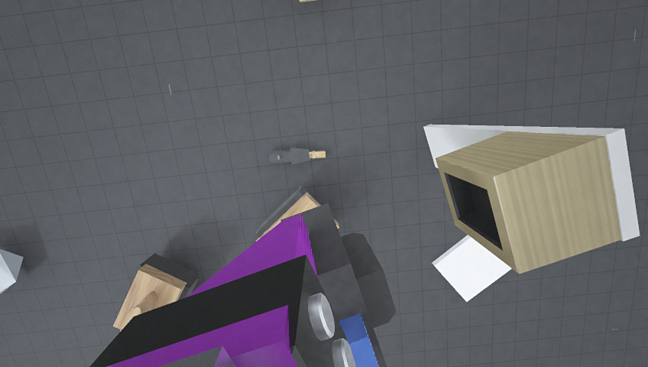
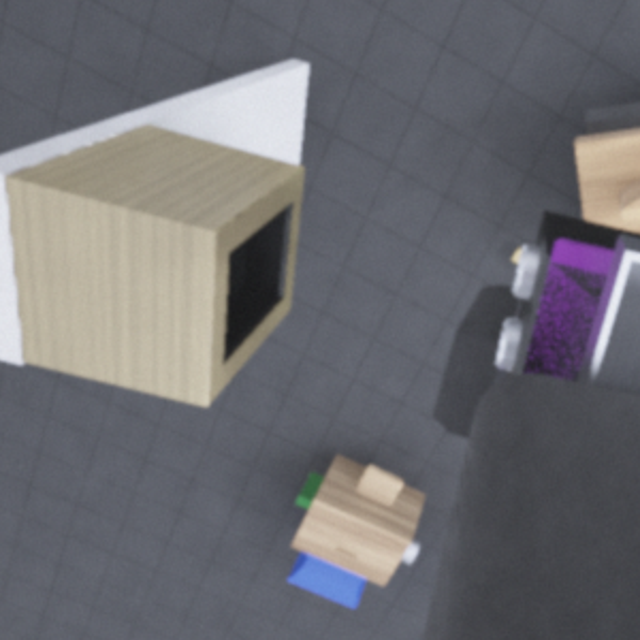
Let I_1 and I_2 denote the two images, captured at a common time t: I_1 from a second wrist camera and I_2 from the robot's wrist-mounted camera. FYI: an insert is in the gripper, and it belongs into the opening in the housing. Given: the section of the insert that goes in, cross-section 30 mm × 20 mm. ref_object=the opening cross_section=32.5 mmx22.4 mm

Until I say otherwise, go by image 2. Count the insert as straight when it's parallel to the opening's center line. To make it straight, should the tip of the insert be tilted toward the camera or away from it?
The tip should be tilted 3° toward the camera.
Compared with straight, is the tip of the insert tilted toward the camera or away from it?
The tip is tilted 3° away from the camera.
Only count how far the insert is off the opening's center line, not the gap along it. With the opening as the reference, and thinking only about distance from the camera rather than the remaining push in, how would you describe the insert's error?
Closer to the camera than the target
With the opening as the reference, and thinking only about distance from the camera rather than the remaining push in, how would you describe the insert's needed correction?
Further from the camera
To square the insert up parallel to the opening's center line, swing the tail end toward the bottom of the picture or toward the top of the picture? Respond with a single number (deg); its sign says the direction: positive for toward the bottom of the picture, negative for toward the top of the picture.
-4
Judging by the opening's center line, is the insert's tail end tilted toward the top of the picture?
No
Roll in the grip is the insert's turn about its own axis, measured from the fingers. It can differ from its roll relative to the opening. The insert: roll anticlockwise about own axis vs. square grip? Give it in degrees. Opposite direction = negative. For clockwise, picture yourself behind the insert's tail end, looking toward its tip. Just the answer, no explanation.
0
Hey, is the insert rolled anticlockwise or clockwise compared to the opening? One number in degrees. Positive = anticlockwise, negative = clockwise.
-4
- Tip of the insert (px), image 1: (378, 269)
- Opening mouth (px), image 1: (469, 206)
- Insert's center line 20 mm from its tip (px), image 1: (327, 287)
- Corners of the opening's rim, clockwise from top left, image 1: (445, 174), (486, 191), (500, 247), (458, 217)
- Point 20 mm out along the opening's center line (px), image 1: (423, 223)
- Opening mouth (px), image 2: (260, 278)
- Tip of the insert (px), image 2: (458, 347)
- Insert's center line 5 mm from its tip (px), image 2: (483, 355)
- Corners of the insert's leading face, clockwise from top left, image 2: (482, 286), (461, 360), (432, 415), (455, 331)
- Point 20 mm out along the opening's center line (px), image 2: (353, 302)
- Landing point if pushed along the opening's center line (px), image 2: (231, 288)
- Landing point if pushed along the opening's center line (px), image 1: (494, 228)
